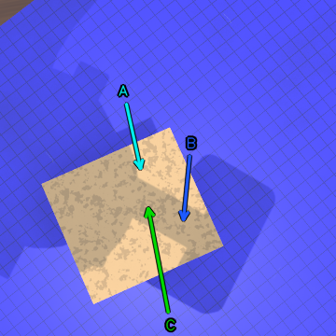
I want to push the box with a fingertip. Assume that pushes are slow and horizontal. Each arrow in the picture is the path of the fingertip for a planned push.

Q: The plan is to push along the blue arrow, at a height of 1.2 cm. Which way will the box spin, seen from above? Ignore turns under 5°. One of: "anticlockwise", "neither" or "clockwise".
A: clockwise

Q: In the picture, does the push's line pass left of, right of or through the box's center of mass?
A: Right of it

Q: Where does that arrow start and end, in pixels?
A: From (189, 155) to (183, 219)
